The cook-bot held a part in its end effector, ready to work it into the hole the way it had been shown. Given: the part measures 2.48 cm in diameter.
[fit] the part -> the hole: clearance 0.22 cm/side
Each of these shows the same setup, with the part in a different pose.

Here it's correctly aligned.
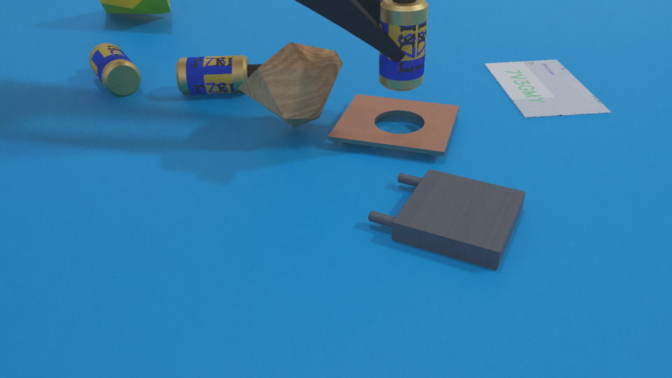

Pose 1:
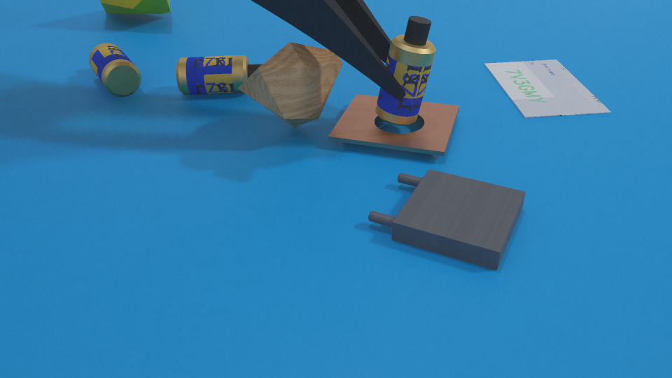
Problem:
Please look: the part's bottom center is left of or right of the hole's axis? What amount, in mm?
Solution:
2.4 mm left

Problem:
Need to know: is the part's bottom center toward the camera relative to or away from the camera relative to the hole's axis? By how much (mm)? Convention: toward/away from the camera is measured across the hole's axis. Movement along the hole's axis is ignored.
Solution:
1.2 mm away

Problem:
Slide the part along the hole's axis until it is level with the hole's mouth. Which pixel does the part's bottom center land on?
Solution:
(395, 120)

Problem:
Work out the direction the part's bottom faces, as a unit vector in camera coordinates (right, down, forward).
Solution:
[-0.17, 0.82, 0.54]

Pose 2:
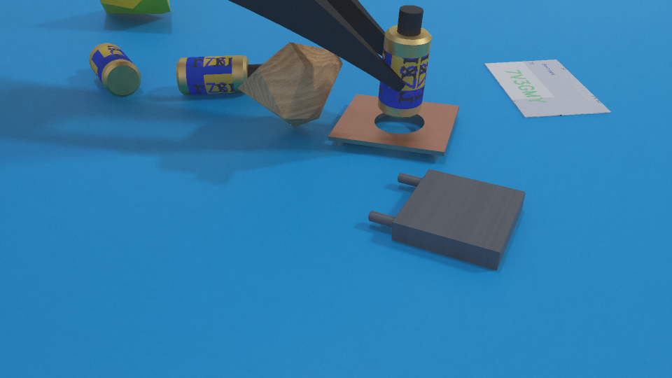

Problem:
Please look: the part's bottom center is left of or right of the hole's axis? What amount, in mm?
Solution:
0.5 mm left

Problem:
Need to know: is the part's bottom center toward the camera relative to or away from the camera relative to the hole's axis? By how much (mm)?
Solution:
2.6 mm toward

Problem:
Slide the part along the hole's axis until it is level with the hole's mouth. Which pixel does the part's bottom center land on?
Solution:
(398, 123)

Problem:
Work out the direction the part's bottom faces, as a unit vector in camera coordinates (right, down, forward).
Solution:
[-0.04, 0.79, 0.61]

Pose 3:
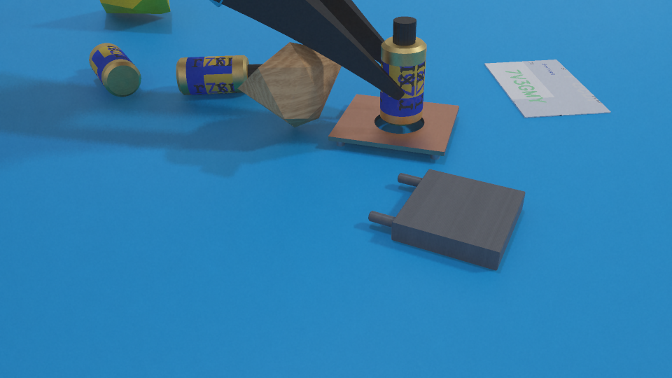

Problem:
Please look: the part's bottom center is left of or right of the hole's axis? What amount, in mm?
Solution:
0.8 mm right

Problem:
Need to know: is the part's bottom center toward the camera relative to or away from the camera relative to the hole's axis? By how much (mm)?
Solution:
3.5 mm away

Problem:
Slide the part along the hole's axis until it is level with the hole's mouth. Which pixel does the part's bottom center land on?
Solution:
(400, 118)

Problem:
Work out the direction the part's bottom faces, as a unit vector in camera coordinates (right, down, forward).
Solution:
[0.03, 0.83, 0.56]

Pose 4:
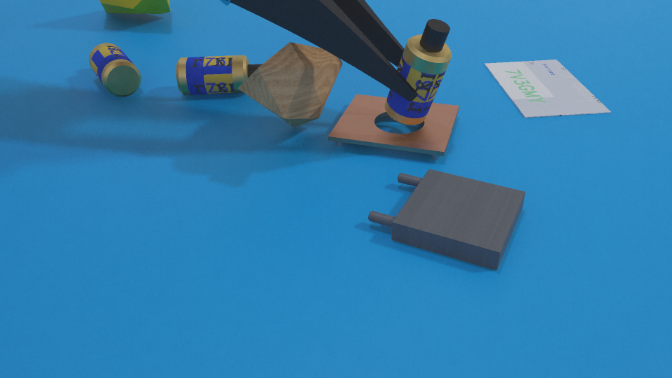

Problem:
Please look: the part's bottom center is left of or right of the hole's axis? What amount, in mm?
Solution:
2.6 mm right

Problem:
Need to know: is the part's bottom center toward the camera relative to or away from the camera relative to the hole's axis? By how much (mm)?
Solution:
0.4 mm toward

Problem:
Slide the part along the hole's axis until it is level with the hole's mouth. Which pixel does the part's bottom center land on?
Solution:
(403, 122)

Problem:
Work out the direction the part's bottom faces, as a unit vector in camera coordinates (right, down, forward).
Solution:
[-0.22, 0.68, 0.70]

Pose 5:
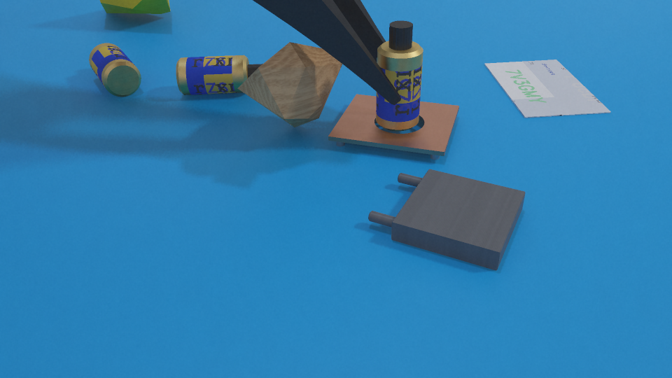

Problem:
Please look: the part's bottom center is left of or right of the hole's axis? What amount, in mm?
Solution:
1.2 mm left

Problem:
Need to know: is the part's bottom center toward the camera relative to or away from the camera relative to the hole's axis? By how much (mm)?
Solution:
1.7 mm toward

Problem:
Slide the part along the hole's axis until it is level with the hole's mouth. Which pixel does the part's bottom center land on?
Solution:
(397, 122)

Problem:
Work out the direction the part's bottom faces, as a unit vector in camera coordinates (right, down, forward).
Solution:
[0.02, 0.82, 0.57]

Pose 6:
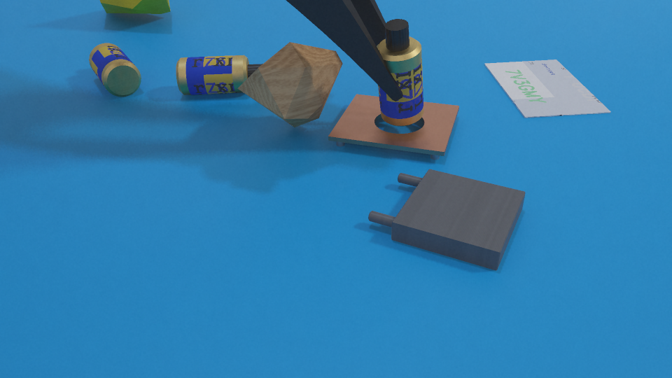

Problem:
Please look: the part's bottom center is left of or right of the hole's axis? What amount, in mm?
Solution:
1.6 mm right

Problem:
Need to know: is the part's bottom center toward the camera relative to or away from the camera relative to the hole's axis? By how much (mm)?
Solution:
1.7 mm away

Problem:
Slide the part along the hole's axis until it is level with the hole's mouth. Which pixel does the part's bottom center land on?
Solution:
(402, 120)

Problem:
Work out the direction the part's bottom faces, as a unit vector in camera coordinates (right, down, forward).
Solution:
[0.13, 0.72, 0.69]

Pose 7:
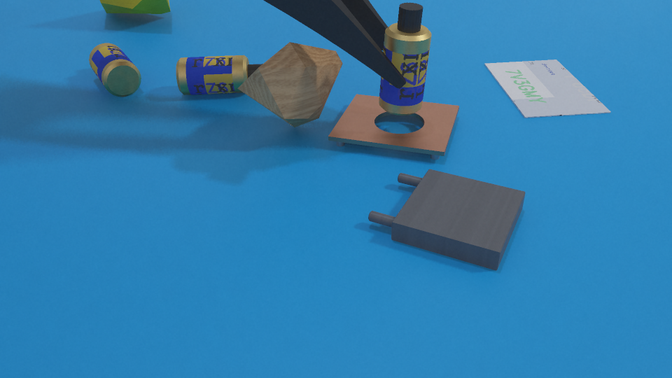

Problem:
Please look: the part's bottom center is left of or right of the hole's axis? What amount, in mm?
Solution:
0.0 mm

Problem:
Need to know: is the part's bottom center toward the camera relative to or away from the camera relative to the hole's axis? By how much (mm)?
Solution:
0.1 mm away

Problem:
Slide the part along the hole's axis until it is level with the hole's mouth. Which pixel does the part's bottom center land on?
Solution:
(399, 121)

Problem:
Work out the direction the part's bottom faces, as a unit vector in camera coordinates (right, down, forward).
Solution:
[-0.04, 0.81, 0.58]
